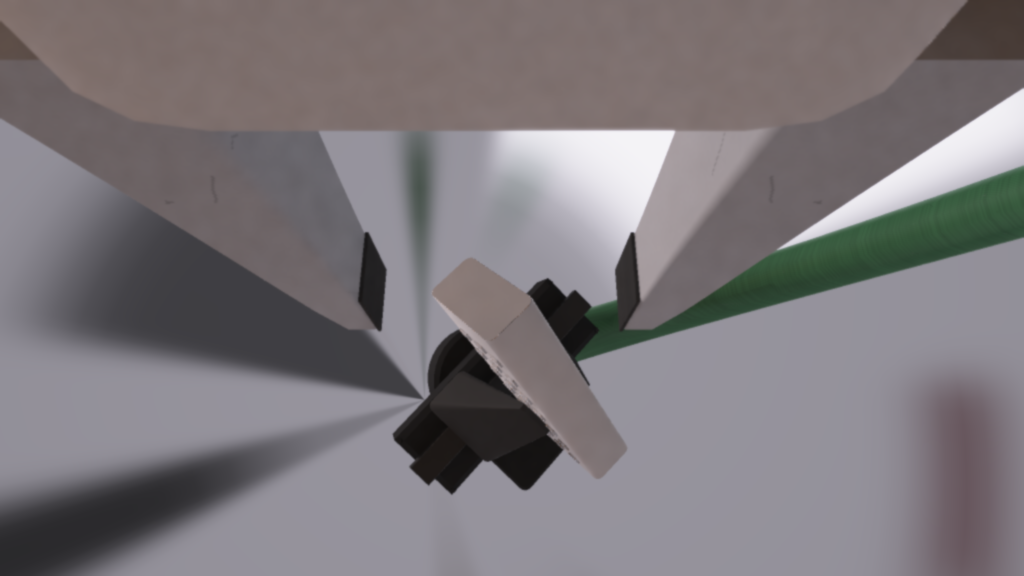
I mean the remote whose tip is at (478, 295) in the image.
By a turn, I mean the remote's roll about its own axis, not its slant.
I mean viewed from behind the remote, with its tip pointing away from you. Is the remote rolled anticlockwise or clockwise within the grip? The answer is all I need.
anticlockwise
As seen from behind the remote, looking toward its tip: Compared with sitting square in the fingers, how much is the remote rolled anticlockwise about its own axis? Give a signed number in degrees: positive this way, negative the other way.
4
